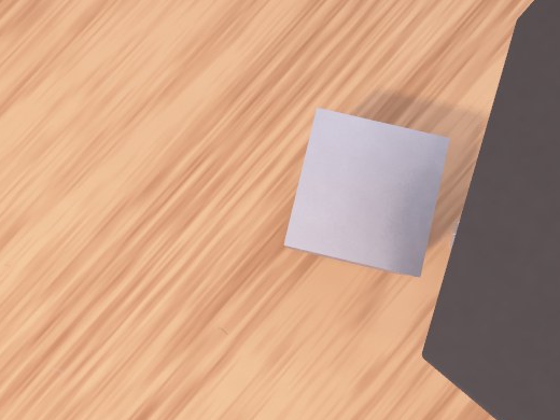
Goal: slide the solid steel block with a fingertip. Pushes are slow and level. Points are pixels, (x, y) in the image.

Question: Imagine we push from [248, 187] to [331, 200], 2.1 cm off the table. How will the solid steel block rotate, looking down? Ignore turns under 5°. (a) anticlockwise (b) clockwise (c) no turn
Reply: c
